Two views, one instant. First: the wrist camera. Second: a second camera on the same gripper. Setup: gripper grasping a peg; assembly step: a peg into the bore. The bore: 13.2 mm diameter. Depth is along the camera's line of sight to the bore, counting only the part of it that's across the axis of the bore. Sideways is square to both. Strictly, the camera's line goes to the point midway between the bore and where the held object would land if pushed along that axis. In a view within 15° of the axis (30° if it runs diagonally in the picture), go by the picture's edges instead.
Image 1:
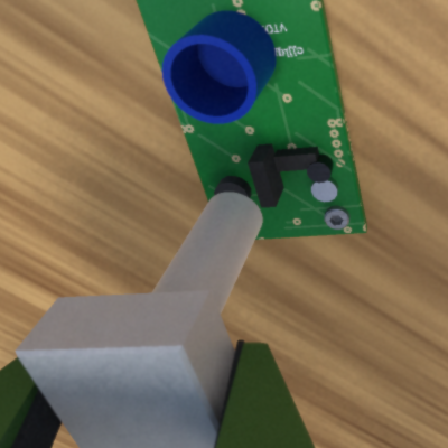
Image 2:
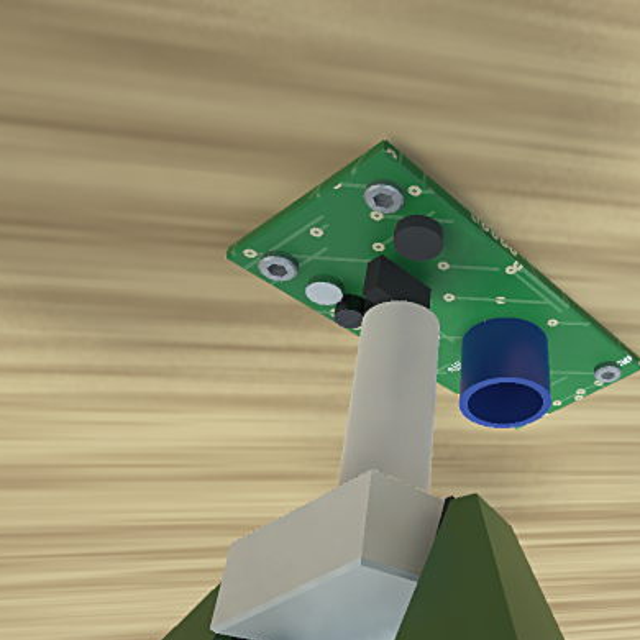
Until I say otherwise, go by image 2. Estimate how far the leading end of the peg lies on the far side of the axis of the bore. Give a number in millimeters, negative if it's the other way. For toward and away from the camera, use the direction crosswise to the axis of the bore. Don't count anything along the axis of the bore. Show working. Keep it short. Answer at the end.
Image 2: tip at (401, 323), bore at (505, 404)
Image 1: tip at (235, 213), bore at (209, 81)
Let g be the gap along the axis, d the offset away from image 2's camera, and s the offset to the right in image 2
s ≈ -16.9 mm
In image 2 it looks -12.5 mm out along the axis: 0.83 g + 0.56 d + 0.04 s = -12.5
In image 1 it looks 16.5 mm out along the axis: 0.52 g - 0.85 d + 0.11 s = 16.5
Solving: g = 0.2 mm, d = -21.5 mm
So: -21.5
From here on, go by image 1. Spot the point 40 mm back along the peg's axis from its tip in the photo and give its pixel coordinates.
(140, 390)
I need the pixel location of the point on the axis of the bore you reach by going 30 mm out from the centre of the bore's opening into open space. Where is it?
(126, 176)
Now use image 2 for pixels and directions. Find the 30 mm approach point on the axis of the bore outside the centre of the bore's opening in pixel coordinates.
(506, 570)
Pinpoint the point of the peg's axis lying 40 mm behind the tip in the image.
(373, 591)
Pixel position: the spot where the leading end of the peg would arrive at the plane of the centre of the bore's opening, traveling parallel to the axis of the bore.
(401, 321)
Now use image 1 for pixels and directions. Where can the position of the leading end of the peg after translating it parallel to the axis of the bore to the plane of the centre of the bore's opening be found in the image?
(235, 213)
